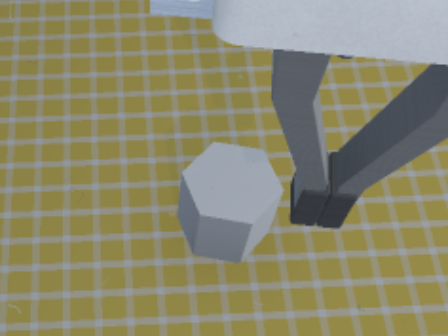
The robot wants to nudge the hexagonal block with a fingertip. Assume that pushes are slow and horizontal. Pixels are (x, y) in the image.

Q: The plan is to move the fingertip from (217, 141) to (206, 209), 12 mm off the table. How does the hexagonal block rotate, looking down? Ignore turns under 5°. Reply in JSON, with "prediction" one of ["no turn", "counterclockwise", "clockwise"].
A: {"prediction": "counterclockwise"}
